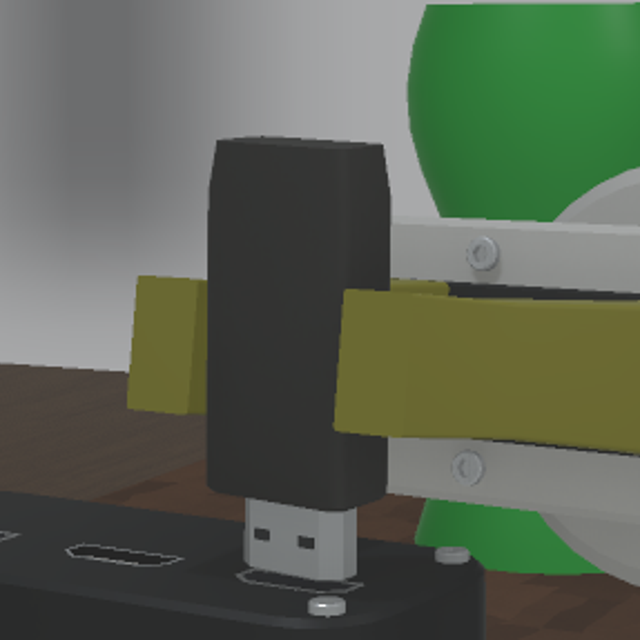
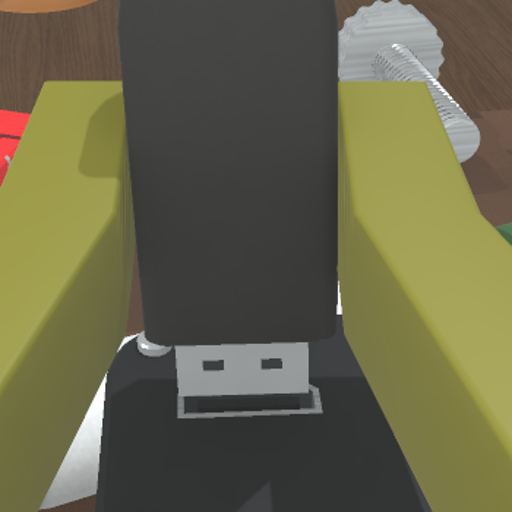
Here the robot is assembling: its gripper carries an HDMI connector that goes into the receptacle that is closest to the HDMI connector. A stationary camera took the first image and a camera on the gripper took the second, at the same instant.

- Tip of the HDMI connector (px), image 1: (295, 571)
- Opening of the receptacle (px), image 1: (294, 581)
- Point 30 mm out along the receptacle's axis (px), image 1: (292, 324)
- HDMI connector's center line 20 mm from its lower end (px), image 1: (296, 400)
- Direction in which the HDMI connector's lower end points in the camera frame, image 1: [-0.01, 1.00, 0.07]
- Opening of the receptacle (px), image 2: (248, 396)
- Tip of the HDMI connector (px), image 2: (243, 382)
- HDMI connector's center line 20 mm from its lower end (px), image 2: (237, 227)
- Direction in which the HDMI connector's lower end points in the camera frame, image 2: [0.04, 0.90, 0.43]
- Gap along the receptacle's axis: 1.5 mm
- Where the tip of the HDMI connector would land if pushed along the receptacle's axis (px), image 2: (243, 392)
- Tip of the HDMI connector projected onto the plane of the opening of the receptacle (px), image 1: (295, 583)
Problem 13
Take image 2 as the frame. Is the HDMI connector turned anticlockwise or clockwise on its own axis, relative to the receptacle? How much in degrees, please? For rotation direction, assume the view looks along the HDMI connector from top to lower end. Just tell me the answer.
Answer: 3° clockwise
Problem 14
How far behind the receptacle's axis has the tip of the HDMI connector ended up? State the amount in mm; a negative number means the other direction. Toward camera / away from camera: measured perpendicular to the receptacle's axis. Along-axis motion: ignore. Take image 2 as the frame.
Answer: 0.6
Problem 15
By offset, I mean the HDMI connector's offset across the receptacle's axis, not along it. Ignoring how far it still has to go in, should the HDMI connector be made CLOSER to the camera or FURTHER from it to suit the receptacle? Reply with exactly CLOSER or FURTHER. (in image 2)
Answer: CLOSER
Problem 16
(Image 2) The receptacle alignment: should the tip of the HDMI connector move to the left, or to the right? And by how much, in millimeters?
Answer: 0.5 mm right
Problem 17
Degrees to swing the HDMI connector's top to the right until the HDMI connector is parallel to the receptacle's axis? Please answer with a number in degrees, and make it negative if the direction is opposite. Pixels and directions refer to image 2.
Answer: 2
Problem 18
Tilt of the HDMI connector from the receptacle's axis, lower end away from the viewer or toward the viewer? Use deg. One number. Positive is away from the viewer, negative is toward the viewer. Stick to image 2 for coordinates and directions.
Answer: -1
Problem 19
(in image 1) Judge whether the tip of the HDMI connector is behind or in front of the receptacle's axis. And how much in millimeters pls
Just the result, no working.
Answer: 0.8 mm in front
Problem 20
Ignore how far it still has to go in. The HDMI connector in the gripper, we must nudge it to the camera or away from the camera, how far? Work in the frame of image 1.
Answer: Away from the camera, 0.8 mm.
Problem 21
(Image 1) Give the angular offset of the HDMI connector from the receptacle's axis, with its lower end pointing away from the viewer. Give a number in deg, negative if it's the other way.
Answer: 1
